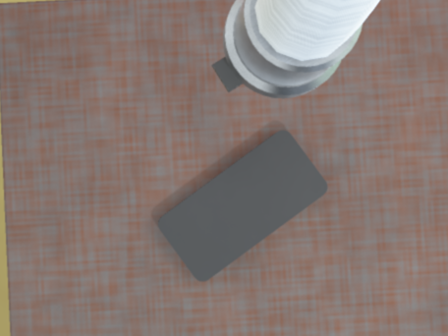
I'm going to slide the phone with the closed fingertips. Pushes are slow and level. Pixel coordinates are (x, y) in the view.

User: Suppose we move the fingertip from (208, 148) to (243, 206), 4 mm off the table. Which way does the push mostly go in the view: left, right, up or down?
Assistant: down

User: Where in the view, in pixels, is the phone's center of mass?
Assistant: (242, 205)

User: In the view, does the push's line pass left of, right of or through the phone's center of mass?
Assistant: Through it

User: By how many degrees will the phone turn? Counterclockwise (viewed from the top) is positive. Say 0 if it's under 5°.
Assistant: 0
